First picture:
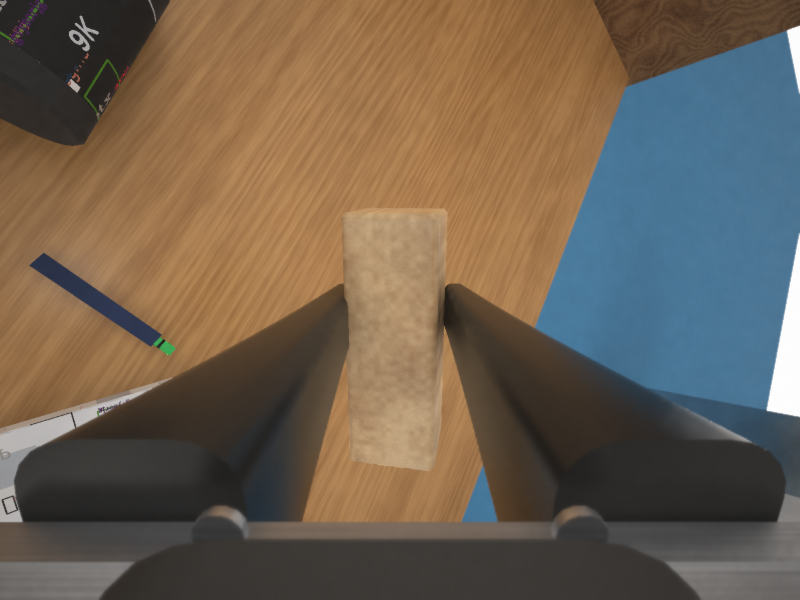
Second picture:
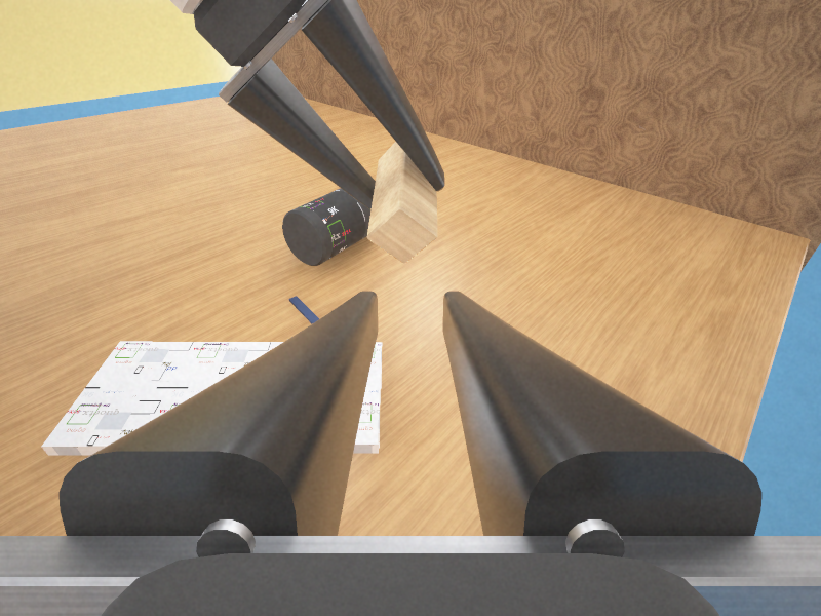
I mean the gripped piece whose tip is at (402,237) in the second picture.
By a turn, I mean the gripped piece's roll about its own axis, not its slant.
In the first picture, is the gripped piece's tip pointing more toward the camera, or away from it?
Away
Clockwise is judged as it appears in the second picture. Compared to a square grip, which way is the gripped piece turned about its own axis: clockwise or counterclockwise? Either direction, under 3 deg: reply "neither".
Counterclockwise
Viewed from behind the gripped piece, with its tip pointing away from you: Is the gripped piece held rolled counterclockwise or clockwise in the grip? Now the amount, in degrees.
11 deg clockwise
